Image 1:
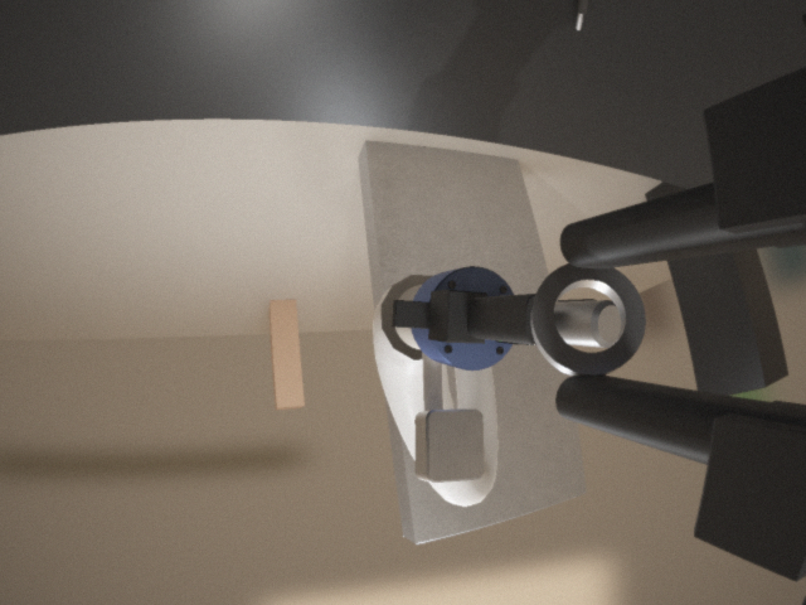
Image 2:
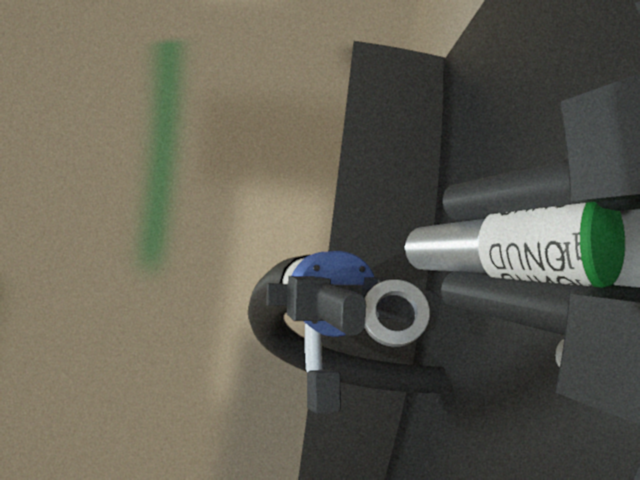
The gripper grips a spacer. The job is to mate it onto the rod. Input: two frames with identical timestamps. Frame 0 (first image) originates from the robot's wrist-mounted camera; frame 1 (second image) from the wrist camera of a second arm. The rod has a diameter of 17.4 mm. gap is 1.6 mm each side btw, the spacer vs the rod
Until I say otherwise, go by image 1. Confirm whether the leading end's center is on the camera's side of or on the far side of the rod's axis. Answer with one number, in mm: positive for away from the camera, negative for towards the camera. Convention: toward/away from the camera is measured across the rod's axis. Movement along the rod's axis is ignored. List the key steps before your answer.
Image 1: leading end at [586, 321], rod at [611, 324]
Image 2: leading end at [396, 310], rod at [420, 248]
Let g be the gap along the axis, d the offset away from image 1's camera, and s the offset downward in image 1
s ≈ -0.7 mm
In image 1 it looks -7.2 mm out along the axis: 0.69 g + 0.73 d = -7.2
In image 2 it looks 29.3 mm across the axis (down is positive): -1.0 d - 0.06 s = 29.3
Solving: g = 20.5 mm, d = -29.3 mm
Final answer: -29.3
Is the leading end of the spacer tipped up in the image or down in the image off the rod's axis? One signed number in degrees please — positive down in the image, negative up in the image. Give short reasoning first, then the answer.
Leading end at [586, 321]
10 mm back along its center line: [593, 309]
If it were straight, that would be at [610, 321]
The difference has a component of 11.2 px up in the image
At about 3.82 px/mm, that's 11.2 / 3.82 = 2.9 mm
Its rear end leans asin(2.9 / 10) = 17° that way, so its leading end points down in the image
Final answer: 17
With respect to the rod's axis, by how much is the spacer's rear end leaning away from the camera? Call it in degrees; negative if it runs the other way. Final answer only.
-29
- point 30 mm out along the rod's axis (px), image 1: [675, 325]
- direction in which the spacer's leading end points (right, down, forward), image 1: [0.21, 0.33, 0.92]
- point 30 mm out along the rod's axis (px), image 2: [388, 249]
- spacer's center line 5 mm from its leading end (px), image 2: [394, 314]
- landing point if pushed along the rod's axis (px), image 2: [419, 317]
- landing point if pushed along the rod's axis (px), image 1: [546, 320]
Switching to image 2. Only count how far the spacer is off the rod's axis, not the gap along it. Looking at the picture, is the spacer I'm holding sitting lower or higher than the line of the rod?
lower
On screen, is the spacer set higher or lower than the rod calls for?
lower
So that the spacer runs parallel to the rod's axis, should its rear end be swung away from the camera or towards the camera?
towards
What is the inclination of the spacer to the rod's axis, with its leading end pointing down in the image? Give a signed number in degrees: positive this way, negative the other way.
-25
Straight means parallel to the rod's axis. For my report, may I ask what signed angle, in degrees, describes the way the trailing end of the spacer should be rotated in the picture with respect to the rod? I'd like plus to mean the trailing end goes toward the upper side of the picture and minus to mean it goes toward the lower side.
+25°
